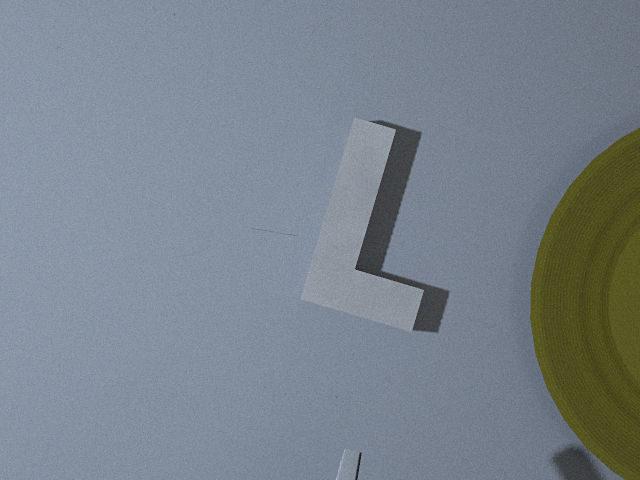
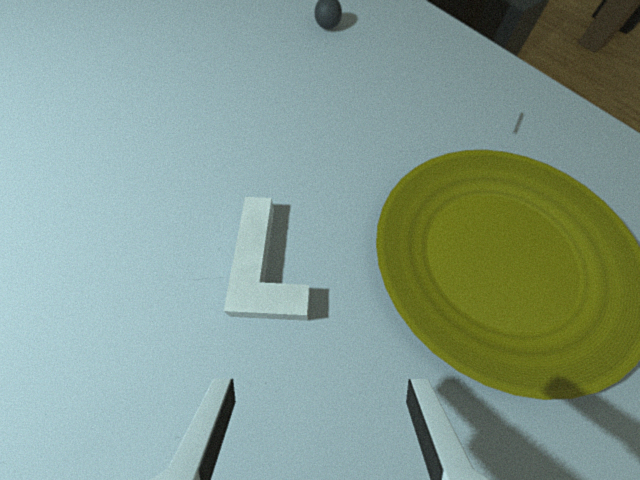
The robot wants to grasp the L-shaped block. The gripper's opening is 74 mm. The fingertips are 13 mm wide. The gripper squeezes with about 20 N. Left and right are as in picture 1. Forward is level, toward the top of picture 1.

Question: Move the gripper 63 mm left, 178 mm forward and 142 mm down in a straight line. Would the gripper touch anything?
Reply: Yes
